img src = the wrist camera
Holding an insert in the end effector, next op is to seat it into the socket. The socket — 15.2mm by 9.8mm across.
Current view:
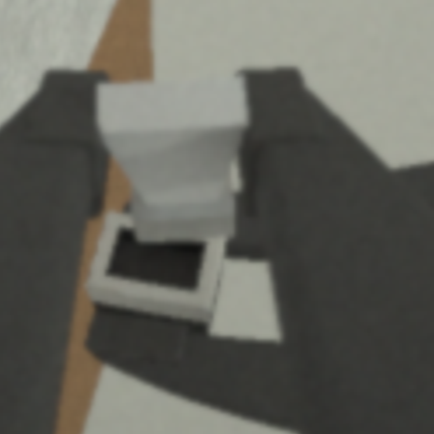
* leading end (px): [185, 215]
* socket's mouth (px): [156, 258]
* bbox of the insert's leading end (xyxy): [139, 189, 231, 241]
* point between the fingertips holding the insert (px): [172, 108]
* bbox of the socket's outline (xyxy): [104, 225, 208, 293]
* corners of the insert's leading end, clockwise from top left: [139, 194], [227, 189], [231, 236], [141, 241]
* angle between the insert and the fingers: 54 degrees
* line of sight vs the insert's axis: 19 degrees
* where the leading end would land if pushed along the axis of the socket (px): [186, 263]
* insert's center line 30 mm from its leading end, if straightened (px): [182, 114]
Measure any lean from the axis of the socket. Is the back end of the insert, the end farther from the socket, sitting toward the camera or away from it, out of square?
Toward the camera
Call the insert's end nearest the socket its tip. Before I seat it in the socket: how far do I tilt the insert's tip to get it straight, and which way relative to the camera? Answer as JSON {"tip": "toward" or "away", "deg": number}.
{"tip": "toward", "deg": 4}
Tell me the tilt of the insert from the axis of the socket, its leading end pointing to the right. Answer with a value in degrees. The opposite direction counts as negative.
2
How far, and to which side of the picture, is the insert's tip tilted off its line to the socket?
2° to the right
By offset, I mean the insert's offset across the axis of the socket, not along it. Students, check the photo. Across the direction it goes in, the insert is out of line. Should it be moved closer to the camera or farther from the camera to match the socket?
Farther
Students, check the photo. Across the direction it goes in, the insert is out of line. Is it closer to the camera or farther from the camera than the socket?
Closer
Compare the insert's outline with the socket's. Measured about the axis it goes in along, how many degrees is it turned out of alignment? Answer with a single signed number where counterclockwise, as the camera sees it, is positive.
+14 degrees
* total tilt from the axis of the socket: 5 degrees
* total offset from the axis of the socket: 4.9 mm
